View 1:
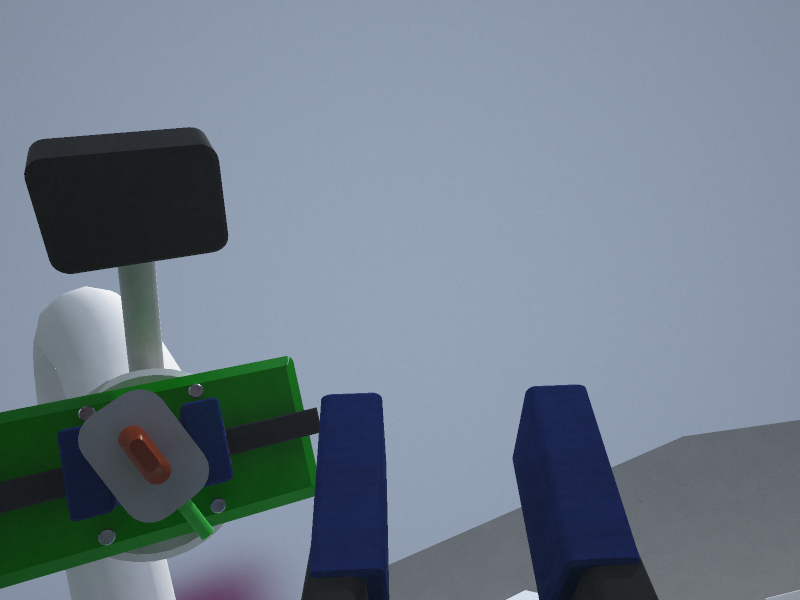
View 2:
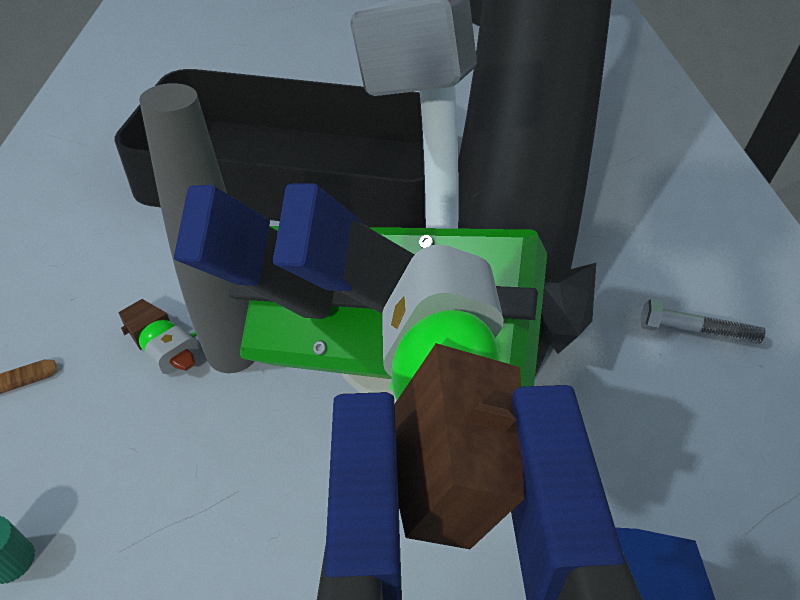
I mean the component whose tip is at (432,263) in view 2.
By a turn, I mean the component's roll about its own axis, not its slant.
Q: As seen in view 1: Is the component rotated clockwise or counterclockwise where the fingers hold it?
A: Counterclockwise

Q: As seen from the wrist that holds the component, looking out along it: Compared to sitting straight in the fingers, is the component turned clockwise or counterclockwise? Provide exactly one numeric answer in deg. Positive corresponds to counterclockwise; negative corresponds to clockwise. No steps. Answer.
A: -25

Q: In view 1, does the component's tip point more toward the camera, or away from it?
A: Toward

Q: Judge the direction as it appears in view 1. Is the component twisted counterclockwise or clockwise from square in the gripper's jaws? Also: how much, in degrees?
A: 25° counterclockwise
